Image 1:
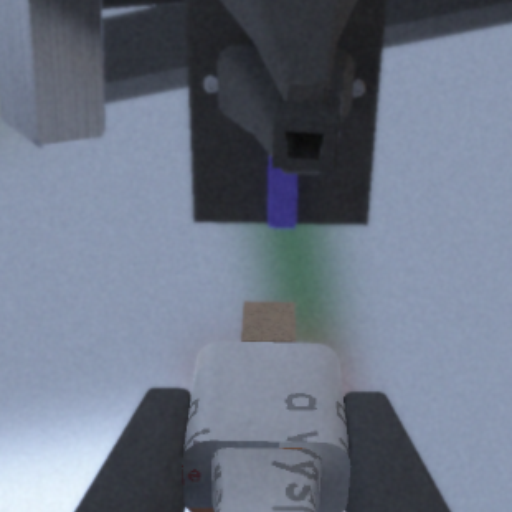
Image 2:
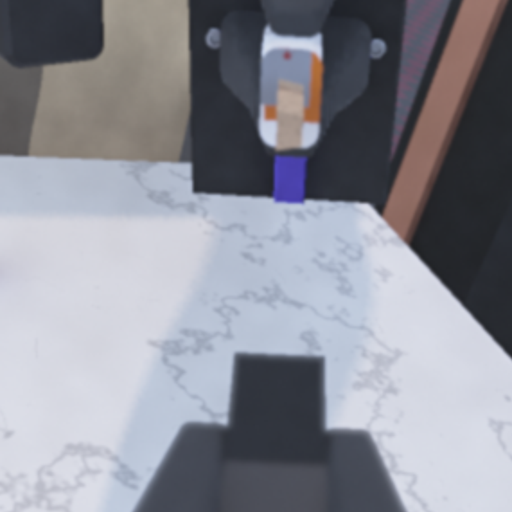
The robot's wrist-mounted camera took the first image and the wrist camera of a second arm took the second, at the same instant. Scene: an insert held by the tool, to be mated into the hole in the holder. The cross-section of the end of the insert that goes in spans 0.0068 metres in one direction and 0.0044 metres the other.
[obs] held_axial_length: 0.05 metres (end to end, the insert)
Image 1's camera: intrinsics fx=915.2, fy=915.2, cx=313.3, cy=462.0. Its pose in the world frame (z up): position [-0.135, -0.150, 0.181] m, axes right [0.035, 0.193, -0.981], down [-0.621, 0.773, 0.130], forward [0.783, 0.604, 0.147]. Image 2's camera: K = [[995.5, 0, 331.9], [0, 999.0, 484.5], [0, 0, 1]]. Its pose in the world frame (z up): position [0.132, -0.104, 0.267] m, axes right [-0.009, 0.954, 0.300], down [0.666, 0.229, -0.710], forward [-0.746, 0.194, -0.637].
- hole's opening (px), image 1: (304, 146)
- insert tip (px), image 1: (268, 315)
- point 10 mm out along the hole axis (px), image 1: (301, 163)
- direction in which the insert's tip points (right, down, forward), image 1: [-0.03, -0.60, 0.80]
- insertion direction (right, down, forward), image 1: [0.06, -0.60, 0.80]
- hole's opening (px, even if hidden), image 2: (278, 397)
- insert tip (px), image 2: (289, 131)
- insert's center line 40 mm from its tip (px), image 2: (291, 61)
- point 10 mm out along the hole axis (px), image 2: (280, 345)
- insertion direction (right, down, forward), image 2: [0.02, 0.68, -0.73]
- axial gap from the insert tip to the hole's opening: 69.6 mm
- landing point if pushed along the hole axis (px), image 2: (279, 395)
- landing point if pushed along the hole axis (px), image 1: (303, 147)
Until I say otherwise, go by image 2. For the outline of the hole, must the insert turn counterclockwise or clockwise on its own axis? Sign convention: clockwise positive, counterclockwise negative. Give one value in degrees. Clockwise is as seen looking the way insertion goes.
0.0
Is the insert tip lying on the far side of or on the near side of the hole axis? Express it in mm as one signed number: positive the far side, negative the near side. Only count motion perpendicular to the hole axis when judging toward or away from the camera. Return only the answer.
-0.3
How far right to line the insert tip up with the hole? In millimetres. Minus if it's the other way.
-0.2
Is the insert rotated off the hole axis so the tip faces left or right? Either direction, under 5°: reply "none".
none
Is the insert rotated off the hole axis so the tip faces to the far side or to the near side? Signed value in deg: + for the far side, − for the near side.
-5.1
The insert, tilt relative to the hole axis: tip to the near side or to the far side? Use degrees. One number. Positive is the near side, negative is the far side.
5.1
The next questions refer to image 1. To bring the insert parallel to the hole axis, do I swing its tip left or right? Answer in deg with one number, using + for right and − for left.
5.0
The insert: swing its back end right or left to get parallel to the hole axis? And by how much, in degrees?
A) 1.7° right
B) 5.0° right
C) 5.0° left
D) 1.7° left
C
